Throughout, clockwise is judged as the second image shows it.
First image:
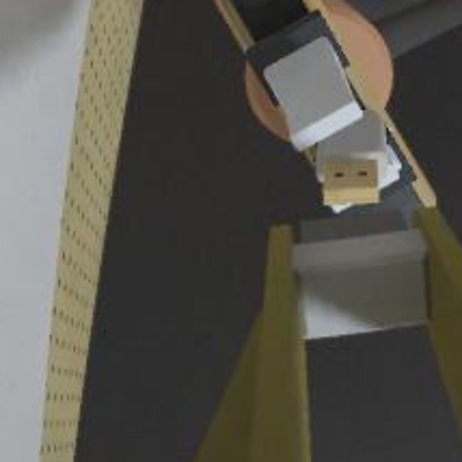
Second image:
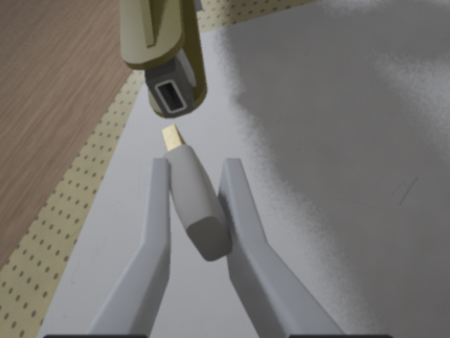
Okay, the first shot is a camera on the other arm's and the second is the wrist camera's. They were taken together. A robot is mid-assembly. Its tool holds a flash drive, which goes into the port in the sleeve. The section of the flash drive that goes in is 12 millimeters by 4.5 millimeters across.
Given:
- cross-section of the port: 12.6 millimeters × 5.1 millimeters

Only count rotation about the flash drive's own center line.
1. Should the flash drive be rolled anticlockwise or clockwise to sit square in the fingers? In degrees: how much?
Clockwise, 26 degrees
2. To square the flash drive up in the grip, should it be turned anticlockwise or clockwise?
Clockwise
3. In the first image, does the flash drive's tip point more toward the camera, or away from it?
Toward
